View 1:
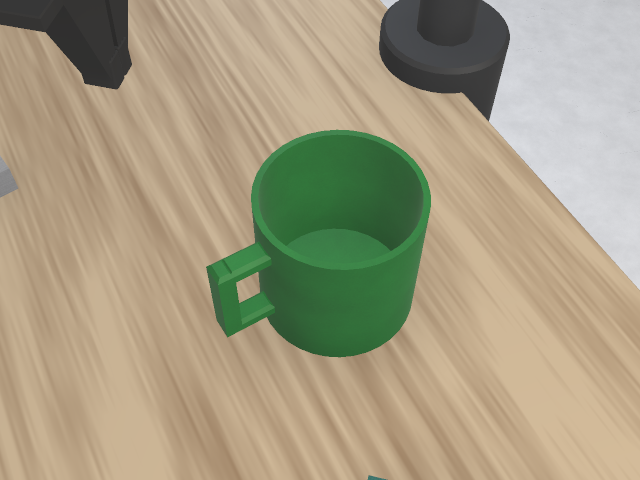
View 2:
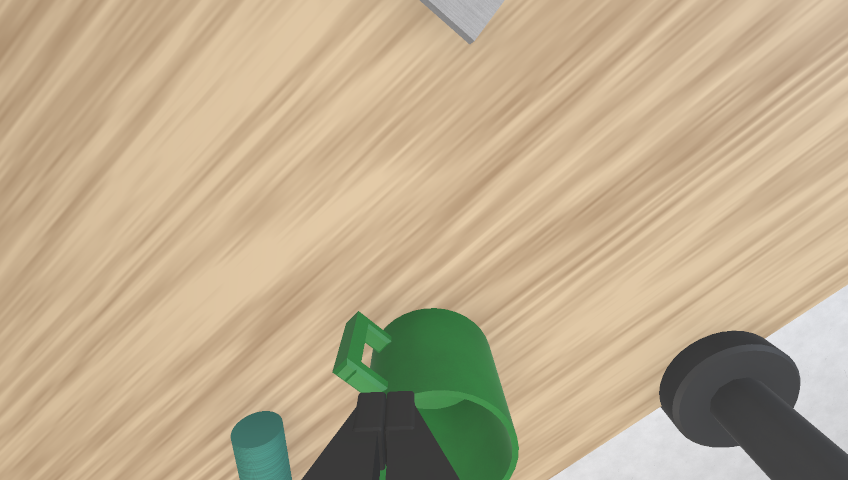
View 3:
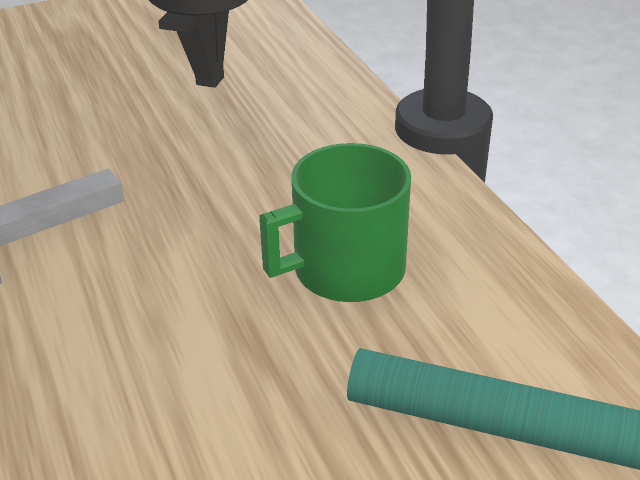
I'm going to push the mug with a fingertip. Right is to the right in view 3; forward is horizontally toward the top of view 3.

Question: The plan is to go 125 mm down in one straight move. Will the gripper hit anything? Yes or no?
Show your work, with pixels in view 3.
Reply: Path of the gripper's tip: (210, 81) to (224, 226)
Height above the table: 154 mm to 29 mm
Nothing is in the way.
Answer: No
